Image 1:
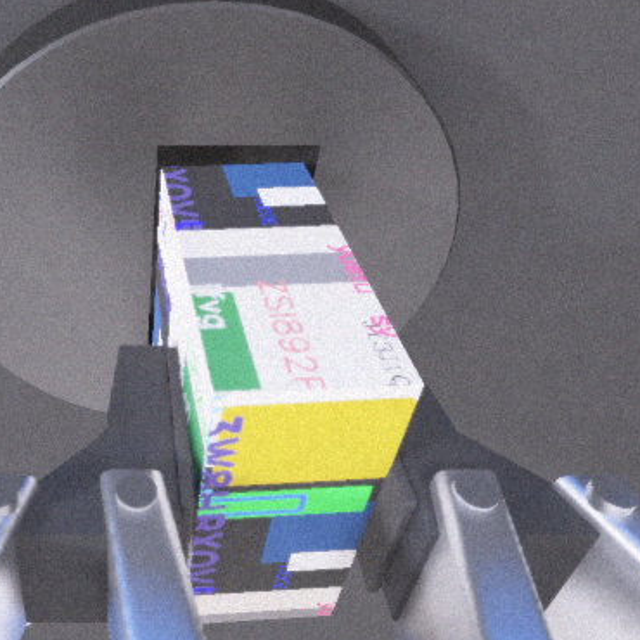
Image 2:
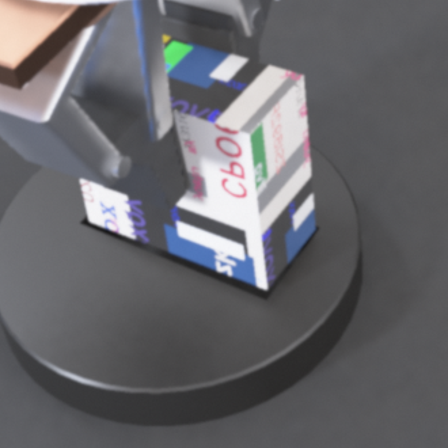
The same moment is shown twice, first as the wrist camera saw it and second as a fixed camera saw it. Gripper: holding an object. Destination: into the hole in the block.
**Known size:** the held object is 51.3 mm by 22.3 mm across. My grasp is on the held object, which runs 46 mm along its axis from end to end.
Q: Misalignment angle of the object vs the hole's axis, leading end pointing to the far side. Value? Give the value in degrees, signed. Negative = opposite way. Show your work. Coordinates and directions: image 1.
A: If it were straight, the object would be seen about 43° from end-on
It's seen about 42° from end-on
Its rear end leans 43 - 42 = 1° to the near side, so its leading end points to the far side
Answer: +1
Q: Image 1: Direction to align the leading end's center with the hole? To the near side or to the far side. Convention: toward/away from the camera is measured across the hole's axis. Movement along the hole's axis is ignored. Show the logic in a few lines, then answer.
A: Image 1: leading end at (217, 289), hole at (221, 277)
Image 2: leading end at (200, 225), hole at (197, 225)
Let g be the gap along the axis, d the offset away from image 1's camera, and s the offset to the right in image 1
s ≈ -1.1 mm
In image 1 it looks 2.0 mm out along the axis: 0.67 g + 0.74 d = 2.0
In image 2 it looks 0.0 mm out along the axis: 0.69 g - 0.33 d + 0.64 s = 0.0
Solving: g = 1.6 mm, d = 1.2 mm
Answer: Near side
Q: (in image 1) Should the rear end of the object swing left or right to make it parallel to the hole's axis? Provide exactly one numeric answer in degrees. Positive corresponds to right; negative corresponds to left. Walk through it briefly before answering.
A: Leading end at (217, 289)
30 mm back along its center line: (254, 424)
If it were straight, that would be at (241, 428)
The difference has a component of 13.6 px right
At about 6.97 px/mm, that's 13.6 / 6.97 = 2.0 mm
Its rear end leans asin(2.0 / 30) = 4° that way, so its leading end points left
Answer: -4
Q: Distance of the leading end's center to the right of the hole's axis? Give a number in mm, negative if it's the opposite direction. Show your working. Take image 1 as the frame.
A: Leading end at (217, 289), hole at (221, 277)
Gap along the axis ≈ 1.5 mm
Pushed straight in, it lands at (216, 283)
Its miss has a component of 6.0 px left
Scale that way ≈ 5.62 px/mm
Offset = 6.0 / 5.62 = 1.1 mm
Answer: -1.1
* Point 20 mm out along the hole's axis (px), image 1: (237, 361)
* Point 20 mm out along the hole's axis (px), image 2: (187, 167)
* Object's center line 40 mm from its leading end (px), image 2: (180, 94)
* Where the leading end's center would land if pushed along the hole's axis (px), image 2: (201, 229)
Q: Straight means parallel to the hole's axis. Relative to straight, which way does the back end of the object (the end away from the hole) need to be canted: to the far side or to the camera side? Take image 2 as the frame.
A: Camera side
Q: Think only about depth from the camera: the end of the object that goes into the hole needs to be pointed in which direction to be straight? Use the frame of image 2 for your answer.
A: Away from the camera
